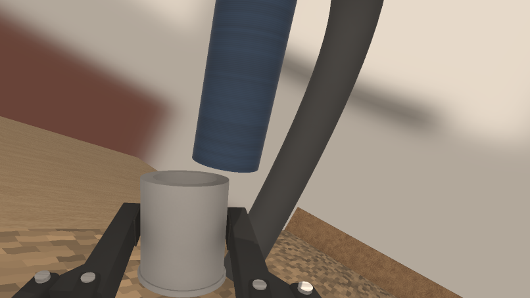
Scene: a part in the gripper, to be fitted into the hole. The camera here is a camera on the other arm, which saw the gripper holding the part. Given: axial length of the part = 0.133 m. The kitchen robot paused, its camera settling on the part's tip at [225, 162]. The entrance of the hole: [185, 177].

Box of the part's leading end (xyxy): [192, 153, 258, 172]
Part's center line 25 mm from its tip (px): [235, 108]
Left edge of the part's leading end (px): [192, 157]
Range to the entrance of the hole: 14.7 cm
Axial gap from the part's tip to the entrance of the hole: 9 mm
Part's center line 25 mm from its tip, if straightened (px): [228, 107]
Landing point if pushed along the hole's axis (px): [223, 181]
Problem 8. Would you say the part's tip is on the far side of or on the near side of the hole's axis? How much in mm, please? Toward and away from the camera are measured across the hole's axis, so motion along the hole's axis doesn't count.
Hard to tell from this view: somewhere between 16 mm to the near side and 4 mm to the near side. A closer look or another angle would help.
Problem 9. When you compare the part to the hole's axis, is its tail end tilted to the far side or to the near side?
Near side
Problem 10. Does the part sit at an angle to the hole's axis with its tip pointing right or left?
Left
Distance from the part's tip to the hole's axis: 20 mm
